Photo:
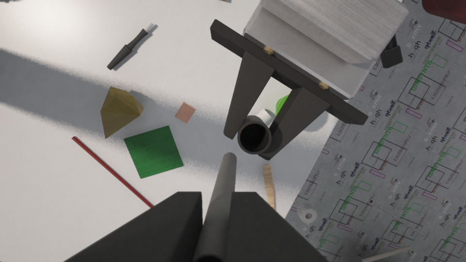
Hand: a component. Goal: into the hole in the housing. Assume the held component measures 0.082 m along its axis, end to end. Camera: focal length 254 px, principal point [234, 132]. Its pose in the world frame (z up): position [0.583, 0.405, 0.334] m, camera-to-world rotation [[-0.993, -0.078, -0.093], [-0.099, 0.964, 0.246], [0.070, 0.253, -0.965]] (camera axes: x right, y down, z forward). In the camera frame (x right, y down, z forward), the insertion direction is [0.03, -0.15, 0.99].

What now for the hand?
Shift the component 12.4 mm right and 10.6 mm up in the image. Then guide it straight in.
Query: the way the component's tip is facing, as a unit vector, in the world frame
[-0.11, 0.10, -0.99]
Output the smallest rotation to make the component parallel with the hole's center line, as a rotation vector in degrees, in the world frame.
[0, 0, 0]
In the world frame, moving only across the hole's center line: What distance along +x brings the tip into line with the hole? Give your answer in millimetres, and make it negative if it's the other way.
-11.3
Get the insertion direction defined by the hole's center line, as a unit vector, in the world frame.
[-0.11, 0.10, -0.99]
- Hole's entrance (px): [254, 137]
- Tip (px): [229, 159]
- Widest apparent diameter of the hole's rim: 29 px
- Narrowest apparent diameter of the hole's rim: 28 px
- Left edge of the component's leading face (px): [222, 159]
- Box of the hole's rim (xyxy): [239, 123, 269, 152]
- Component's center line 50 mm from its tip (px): [222, 200]
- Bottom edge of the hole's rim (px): [254, 152]
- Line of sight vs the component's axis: 15 degrees
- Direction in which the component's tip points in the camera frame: [0.03, -0.15, 0.99]
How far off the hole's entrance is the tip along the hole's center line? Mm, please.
Hard to tell when looking along the axis: probably 0 to 11 mm. A side view would settle it.
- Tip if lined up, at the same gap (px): [254, 138]
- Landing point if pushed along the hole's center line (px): [229, 158]
